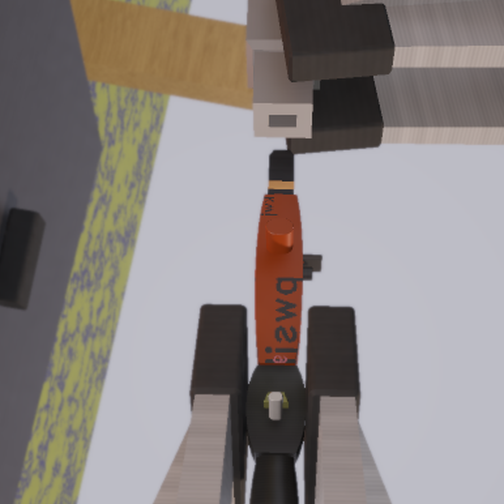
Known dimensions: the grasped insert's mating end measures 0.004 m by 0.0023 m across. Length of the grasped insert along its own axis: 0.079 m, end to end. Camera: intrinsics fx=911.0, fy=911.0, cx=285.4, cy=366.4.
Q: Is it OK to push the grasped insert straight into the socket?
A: Yes. It's lined up and straight, so slide it straight in.
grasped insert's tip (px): (281, 152)
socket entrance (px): (282, 121)
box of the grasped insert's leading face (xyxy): [274, 149, 289, 155]
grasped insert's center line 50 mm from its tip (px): (275, 441)
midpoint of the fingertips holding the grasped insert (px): (277, 367)
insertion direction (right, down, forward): [0.01, -0.88, 0.47]
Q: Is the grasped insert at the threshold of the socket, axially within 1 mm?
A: no
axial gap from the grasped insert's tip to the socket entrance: 7 mm
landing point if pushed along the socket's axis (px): (282, 121)
